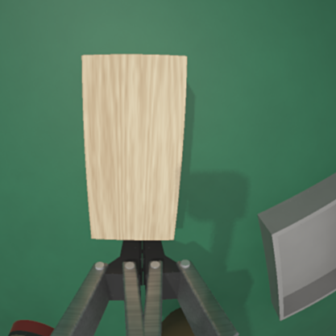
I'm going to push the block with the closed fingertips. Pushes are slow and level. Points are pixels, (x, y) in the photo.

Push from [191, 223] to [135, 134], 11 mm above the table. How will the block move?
It slides, and turns clockwise by about 25° (seen from above).
